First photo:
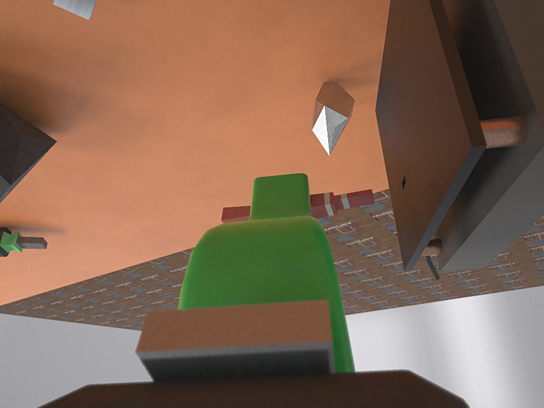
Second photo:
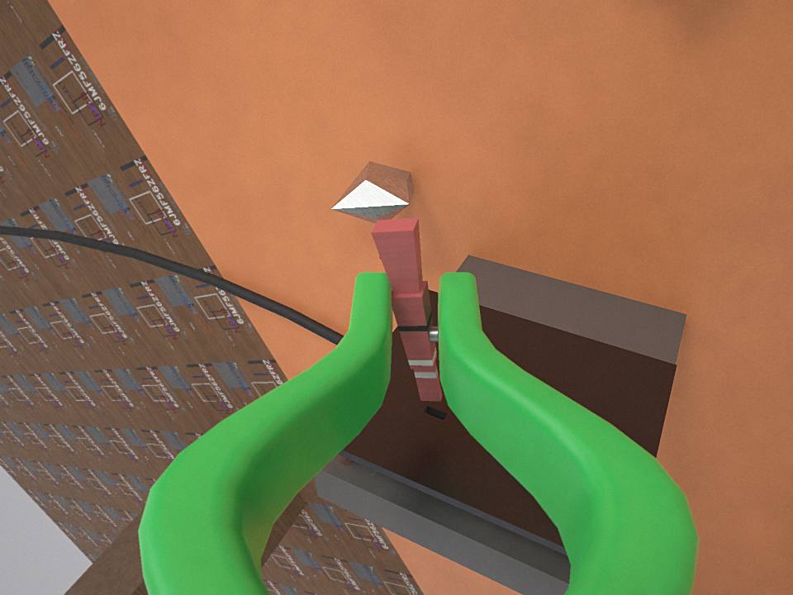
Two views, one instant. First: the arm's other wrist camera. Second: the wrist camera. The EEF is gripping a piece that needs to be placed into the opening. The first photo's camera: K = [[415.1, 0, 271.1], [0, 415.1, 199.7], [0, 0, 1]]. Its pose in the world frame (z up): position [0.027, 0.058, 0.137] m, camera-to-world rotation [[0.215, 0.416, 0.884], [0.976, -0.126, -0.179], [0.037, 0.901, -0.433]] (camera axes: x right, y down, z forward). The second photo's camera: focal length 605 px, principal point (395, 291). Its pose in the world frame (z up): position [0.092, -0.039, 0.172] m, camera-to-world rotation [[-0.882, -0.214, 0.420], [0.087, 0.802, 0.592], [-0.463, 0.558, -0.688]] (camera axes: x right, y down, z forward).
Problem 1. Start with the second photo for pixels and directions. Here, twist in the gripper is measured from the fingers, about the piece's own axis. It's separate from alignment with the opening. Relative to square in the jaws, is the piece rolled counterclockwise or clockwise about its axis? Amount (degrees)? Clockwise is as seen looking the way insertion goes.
clockwise, 12 degrees
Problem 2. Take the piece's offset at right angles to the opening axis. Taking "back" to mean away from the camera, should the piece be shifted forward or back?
back
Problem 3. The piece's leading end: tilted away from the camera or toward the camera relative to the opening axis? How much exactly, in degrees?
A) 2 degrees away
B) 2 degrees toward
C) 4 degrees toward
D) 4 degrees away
C
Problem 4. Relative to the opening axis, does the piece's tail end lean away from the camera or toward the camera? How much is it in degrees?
away, 4 degrees
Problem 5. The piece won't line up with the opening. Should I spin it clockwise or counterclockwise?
Spin it 15° clockwise.
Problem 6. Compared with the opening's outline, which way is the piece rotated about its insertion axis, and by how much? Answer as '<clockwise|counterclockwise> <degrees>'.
counterclockwise 15
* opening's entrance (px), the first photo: (403, 182)
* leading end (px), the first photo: (373, 196)
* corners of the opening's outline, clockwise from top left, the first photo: (404, 174), (406, 181), (403, 190), (401, 183)
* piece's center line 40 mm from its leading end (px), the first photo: (244, 218)
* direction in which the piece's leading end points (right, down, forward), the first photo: [0.95, -0.17, -0.28]
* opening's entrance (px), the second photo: (435, 412)
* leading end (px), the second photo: (431, 398)
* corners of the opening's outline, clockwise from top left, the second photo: (427, 405), (447, 413), (443, 420), (423, 412)
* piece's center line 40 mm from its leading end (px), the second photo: (400, 251)
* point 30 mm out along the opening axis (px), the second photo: (438, 321)
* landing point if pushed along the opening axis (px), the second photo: (430, 424)
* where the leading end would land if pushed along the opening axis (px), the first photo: (406, 193)
